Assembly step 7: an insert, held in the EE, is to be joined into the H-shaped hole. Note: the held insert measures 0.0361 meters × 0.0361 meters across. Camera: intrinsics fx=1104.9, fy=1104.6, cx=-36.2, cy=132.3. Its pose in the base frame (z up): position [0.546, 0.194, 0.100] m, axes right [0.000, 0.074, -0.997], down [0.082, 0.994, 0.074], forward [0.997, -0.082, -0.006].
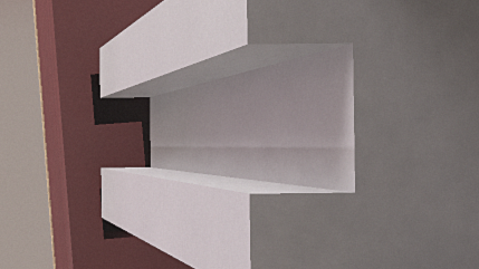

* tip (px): (185, 131)
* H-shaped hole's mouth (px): (179, 150)
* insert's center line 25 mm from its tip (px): (211, 130)
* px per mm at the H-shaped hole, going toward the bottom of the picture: 4.5
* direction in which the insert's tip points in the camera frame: [0.01, 0.01, 1.00]
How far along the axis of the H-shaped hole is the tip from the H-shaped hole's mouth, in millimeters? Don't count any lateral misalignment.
Can't tell exactly when looking along the axis: probably 0 to 25 mm. A look from the side would settle it.
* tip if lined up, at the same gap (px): (190, 148)
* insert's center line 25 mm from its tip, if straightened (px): (212, 125)
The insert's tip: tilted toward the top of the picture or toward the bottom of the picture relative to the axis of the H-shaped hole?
up
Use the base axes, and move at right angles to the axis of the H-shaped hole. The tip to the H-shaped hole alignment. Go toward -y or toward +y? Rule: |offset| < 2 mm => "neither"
+y
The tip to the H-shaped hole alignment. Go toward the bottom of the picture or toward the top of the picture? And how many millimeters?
down, 3.5 mm
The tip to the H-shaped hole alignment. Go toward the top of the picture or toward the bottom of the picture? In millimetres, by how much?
down, 3.5 mm
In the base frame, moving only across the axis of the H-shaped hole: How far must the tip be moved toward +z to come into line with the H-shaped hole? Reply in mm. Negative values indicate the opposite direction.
-0.7
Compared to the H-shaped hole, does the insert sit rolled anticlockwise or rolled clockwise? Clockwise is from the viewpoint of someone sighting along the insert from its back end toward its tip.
clockwise
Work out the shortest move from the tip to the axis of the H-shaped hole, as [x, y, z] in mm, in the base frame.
[0.1, 3.6, -0.7]
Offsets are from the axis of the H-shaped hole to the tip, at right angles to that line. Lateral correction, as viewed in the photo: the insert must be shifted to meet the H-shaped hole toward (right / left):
Right
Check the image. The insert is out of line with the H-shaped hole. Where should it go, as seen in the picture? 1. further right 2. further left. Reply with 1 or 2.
1
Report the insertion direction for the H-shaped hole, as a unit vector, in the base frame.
[1.00, -0.03, 0.00]
